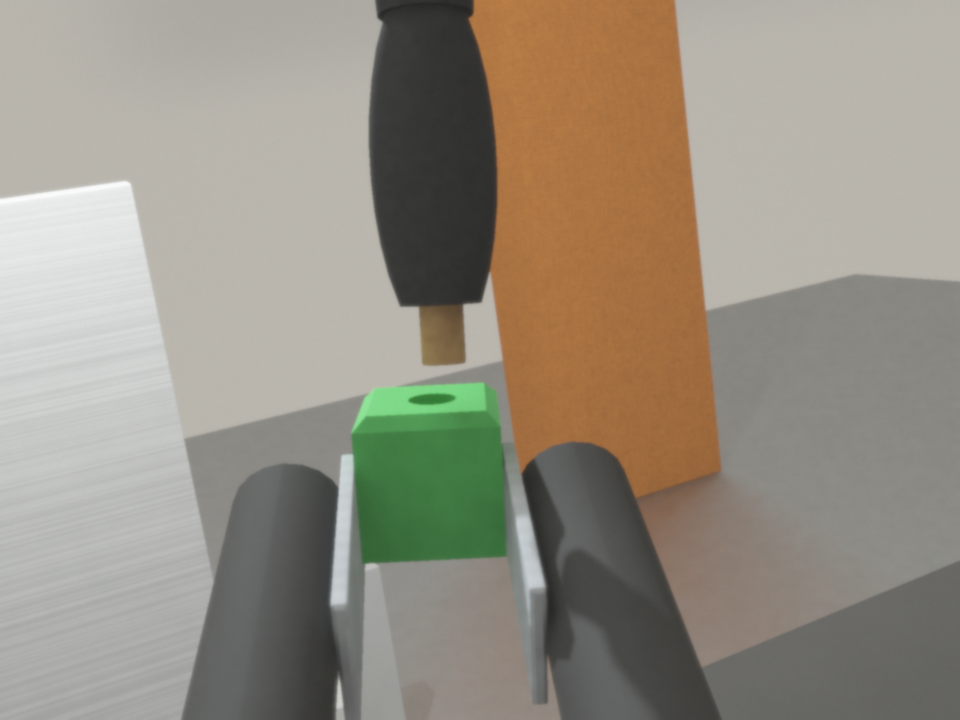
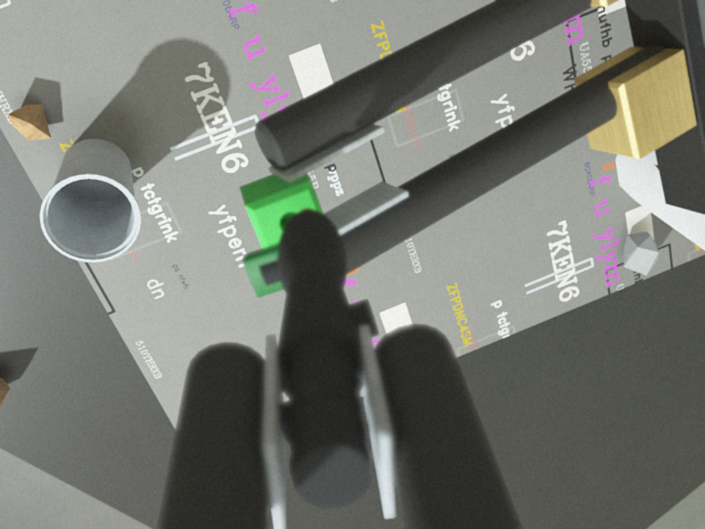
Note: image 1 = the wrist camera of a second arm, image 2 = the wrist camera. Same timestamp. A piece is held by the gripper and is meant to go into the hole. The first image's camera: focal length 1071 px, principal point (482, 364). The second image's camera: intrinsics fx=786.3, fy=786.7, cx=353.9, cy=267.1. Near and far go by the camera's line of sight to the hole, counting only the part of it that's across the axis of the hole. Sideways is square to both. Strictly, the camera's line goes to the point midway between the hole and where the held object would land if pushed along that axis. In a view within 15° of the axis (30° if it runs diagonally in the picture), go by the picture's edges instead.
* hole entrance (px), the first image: (432, 399)
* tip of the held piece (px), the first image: (444, 363)
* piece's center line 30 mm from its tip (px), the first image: (428, 79)
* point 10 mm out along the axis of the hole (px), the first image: (427, 310)
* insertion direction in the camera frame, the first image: [0.05, 0.98, 0.21]
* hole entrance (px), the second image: (291, 223)
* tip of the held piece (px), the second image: (307, 217)
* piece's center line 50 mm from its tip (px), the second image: (318, 330)
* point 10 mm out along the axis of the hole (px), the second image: (297, 238)
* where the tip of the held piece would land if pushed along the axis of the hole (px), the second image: (304, 210)
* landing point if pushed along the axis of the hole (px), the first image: (446, 406)

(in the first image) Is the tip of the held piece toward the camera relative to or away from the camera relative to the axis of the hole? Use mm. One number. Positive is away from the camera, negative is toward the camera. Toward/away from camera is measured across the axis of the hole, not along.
-3.8

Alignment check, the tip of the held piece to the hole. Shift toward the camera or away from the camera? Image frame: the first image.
away

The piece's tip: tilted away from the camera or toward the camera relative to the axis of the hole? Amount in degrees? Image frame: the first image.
toward, 8°

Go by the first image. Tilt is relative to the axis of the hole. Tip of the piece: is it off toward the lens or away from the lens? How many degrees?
Toward the lens, 8°
